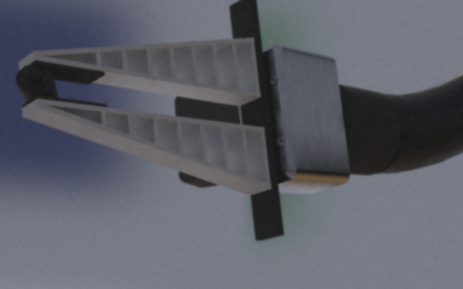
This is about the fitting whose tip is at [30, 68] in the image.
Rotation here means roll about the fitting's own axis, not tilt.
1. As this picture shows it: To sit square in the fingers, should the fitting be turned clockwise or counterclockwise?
Counterclockwise
